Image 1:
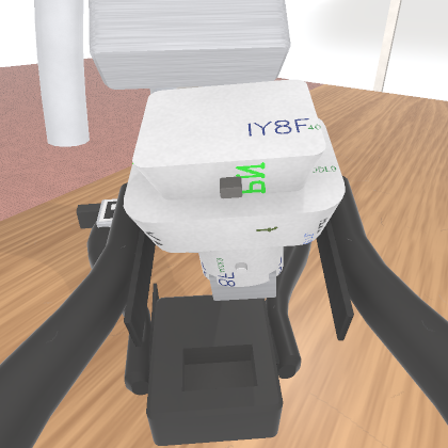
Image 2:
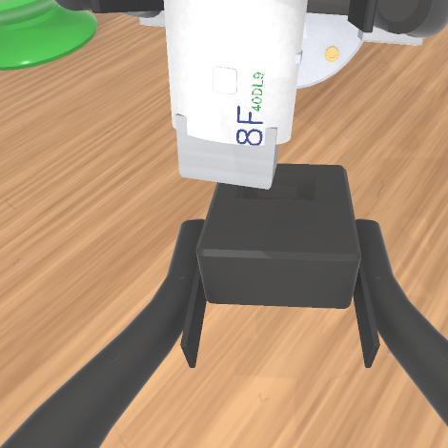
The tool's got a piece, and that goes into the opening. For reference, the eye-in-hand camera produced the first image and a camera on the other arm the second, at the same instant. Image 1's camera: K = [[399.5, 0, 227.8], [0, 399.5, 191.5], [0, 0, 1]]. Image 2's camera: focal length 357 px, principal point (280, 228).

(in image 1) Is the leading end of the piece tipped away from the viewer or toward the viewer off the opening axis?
Away
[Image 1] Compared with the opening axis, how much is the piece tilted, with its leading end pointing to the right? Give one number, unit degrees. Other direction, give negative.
+5
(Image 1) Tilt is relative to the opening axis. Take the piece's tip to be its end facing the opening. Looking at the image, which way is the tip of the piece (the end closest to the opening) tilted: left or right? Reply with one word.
right
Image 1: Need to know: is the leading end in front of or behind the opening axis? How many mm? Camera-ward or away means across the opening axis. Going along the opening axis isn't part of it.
Behind, 16.1 mm
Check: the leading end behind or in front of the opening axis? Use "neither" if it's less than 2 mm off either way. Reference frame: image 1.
Behind
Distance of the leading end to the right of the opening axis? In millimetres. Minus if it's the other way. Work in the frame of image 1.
+6.4
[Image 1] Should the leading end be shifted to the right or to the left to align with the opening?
Left
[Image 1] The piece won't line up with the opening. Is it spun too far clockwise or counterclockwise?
It's spun 4° too far clockwise.
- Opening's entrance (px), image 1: (218, 366)
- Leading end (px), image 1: (244, 284)
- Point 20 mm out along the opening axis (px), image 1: (217, 319)
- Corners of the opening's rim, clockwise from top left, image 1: (182, 348), (252, 344), (257, 386), (182, 391)
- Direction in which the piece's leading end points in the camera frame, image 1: [0.09, 0.72, 0.69]
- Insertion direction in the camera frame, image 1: [0.00, 0.80, 0.60]
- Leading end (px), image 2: (230, 172)
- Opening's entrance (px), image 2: (276, 185)
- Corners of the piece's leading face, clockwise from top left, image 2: (196, 157), (274, 168), (268, 189), (182, 177)
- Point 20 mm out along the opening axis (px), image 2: (276, 104)
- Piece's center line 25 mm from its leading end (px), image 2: (234, 19)
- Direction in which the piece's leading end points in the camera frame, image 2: [-0.10, 0.81, 0.57]
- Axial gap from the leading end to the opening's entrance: 13.0 mm
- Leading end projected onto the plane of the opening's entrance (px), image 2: (235, 225)
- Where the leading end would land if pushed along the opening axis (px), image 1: (243, 314)
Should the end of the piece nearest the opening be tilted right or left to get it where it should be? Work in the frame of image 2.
right
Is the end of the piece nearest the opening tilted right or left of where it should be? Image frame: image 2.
left
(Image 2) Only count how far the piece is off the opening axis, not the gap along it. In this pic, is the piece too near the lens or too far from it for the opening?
Too near
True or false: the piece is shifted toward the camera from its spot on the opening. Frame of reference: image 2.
True
